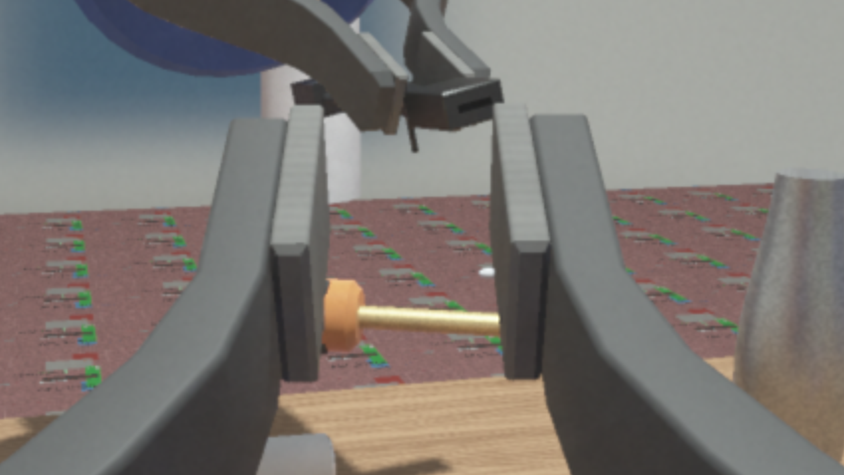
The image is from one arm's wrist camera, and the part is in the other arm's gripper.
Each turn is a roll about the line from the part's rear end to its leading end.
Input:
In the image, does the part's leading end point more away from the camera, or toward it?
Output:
Toward
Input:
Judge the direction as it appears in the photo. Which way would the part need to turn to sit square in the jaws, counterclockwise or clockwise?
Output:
Clockwise
